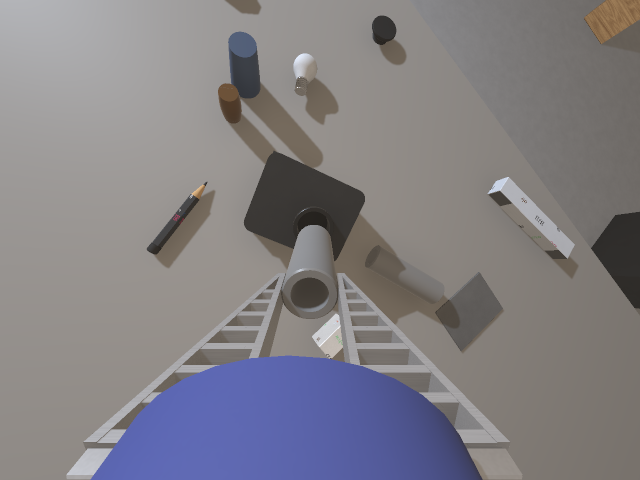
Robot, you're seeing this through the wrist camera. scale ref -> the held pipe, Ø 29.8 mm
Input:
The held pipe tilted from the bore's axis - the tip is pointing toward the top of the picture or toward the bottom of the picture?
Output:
up

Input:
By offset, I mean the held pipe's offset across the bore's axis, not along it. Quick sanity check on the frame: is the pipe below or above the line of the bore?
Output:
Below

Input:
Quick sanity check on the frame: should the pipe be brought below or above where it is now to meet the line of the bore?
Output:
Above

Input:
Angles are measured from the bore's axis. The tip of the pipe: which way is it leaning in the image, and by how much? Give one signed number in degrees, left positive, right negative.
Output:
-5°

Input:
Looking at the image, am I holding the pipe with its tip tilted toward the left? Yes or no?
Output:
No

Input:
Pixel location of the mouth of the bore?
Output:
(313, 227)

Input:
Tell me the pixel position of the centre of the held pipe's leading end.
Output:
(314, 241)

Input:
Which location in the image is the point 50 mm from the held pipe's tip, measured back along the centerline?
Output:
(312, 263)

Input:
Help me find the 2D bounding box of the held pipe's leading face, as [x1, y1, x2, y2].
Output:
[296, 224, 331, 257]

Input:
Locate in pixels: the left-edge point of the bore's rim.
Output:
(297, 228)

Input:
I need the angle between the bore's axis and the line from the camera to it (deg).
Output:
12 degrees

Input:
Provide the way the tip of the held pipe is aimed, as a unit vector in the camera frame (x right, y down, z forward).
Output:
[0.00, -0.29, 0.96]

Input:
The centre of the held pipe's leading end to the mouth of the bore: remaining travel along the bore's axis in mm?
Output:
Can't tell exactly when looking along the axis: about 0 to 18 mm. A side view would settle it.

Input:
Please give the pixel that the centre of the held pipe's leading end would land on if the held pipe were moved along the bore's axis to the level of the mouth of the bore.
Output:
(313, 237)

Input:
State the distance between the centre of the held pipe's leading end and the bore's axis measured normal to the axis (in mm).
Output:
9.2 mm
